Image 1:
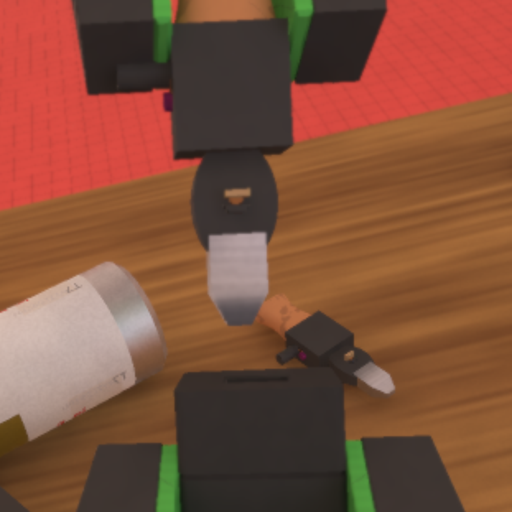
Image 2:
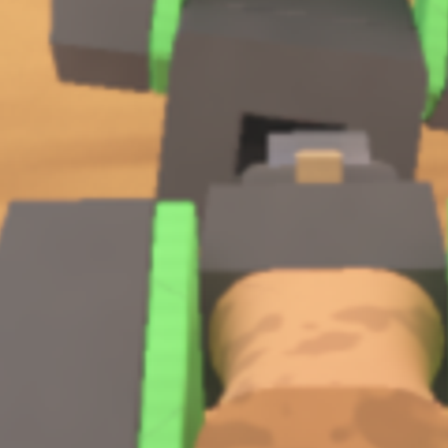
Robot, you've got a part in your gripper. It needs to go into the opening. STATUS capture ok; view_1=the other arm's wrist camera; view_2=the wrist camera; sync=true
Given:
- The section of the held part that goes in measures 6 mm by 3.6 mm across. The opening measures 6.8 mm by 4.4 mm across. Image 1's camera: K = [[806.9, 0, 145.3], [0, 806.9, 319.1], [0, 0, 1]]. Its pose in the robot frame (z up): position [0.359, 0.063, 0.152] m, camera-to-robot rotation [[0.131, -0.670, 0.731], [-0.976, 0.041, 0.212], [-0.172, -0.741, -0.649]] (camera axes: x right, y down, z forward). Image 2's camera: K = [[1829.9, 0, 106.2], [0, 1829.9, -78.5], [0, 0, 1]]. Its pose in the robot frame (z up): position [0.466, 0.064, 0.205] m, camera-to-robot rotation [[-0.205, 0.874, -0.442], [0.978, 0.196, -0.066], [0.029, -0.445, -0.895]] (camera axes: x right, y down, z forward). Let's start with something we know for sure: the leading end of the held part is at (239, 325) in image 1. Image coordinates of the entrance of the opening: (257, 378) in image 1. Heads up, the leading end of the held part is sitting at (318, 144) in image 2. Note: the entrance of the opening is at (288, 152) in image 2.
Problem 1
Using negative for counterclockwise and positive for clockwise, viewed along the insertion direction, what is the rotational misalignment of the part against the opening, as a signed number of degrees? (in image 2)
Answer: -8.9°
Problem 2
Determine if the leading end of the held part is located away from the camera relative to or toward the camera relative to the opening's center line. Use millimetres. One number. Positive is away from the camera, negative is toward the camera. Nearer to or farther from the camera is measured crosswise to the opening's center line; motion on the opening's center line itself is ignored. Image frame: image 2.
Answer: -2.5
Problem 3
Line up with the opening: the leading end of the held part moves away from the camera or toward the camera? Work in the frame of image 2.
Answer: Away
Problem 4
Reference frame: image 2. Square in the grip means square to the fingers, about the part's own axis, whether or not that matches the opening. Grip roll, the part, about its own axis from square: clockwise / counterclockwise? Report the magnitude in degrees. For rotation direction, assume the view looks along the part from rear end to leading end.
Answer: 0.0 degrees
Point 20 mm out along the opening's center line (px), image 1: (248, 197)
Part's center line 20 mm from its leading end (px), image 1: (230, 136)
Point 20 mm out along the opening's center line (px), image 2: (286, 258)
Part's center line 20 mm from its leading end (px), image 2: (322, 256)
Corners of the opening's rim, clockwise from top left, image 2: (242, 114), (342, 127), (334, 189), (234, 176)
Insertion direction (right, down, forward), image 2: [0.10, -0.18, 0.98]
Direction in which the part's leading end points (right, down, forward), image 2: [0.10, -0.18, 0.98]
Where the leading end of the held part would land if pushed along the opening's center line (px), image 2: (317, 116)
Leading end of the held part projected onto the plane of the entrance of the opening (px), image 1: (242, 382)
